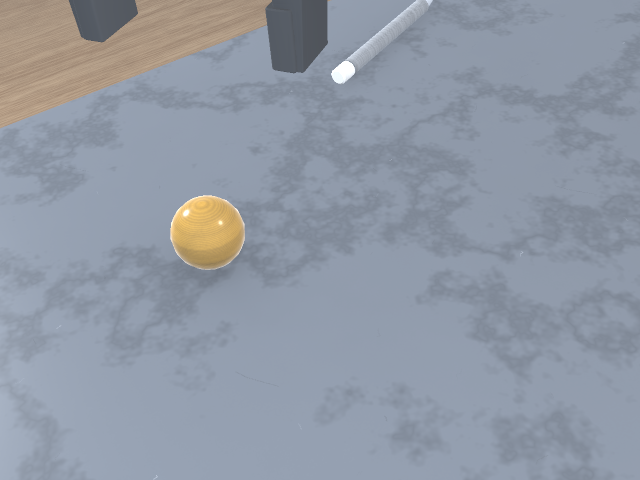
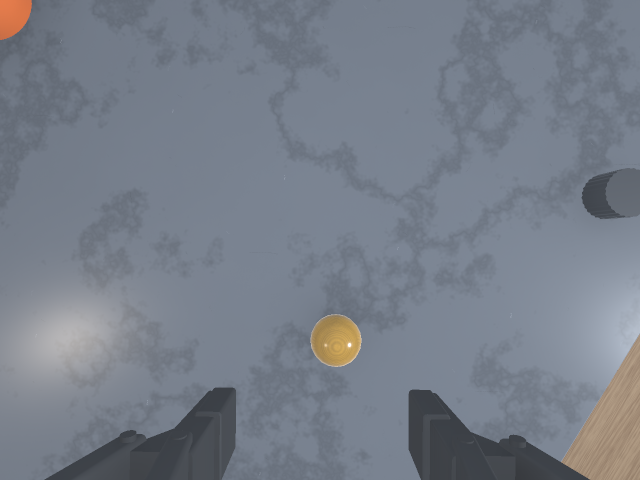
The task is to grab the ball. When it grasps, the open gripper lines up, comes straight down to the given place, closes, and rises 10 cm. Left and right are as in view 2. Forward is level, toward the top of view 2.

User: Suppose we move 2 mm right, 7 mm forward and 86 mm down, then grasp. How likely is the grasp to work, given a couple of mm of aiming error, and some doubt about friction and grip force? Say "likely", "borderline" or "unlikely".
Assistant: likely

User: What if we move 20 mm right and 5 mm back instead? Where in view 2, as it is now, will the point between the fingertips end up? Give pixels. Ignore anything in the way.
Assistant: (372, 431)
